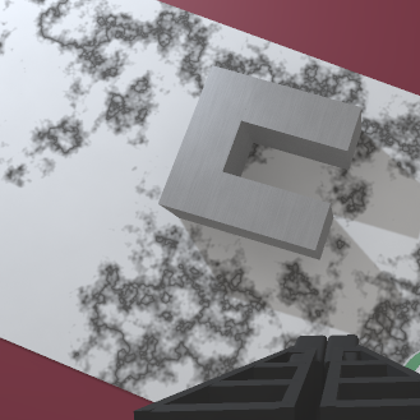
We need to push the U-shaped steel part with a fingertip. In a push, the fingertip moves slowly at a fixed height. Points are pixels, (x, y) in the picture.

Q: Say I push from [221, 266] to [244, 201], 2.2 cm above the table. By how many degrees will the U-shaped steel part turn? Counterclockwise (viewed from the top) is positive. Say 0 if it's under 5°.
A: 0
